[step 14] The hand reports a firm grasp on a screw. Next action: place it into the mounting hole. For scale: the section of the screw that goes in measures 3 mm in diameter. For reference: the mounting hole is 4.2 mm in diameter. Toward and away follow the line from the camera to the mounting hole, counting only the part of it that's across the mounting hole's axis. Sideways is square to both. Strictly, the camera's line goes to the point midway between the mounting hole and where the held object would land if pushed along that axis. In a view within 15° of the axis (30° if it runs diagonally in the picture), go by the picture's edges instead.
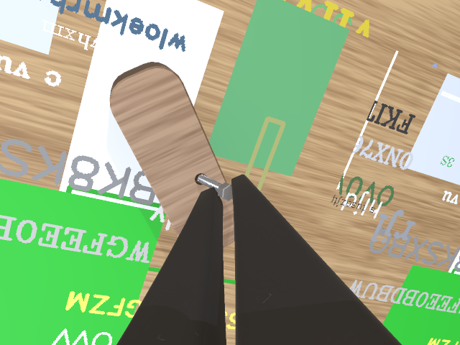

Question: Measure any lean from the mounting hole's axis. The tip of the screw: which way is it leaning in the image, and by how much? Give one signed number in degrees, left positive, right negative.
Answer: 18°
